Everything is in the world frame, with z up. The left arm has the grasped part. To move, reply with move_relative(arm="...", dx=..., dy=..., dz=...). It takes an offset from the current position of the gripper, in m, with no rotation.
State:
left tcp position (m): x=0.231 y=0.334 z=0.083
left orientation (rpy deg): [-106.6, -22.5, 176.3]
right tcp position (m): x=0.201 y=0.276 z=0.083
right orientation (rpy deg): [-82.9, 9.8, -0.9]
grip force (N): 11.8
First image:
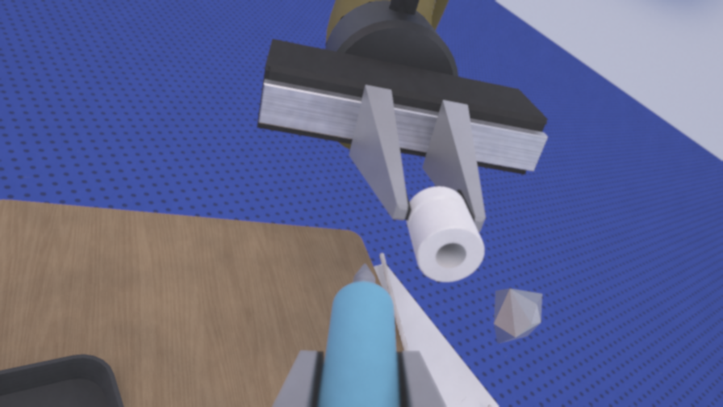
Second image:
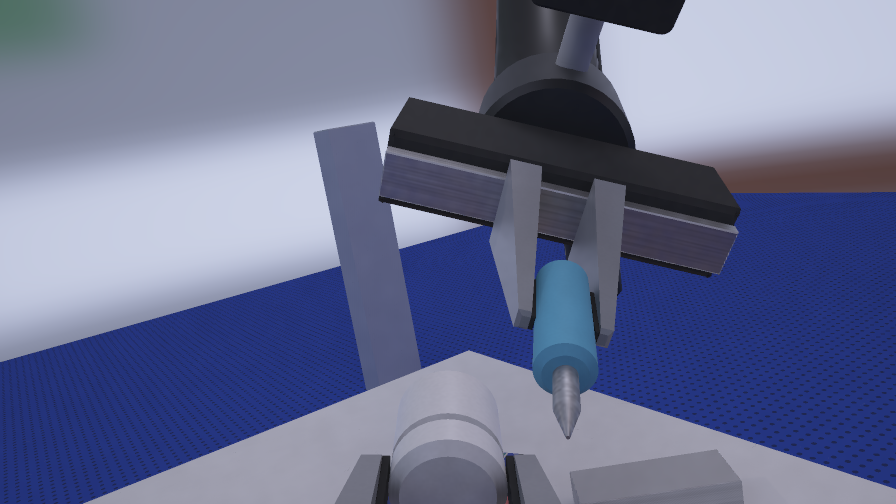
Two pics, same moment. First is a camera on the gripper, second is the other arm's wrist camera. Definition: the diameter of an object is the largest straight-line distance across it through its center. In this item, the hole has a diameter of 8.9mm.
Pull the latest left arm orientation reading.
[-106.6, -22.5, 176.3]
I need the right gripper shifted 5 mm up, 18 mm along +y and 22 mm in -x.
move_relative(arm="right", dx=-0.022, dy=0.018, dz=0.005)
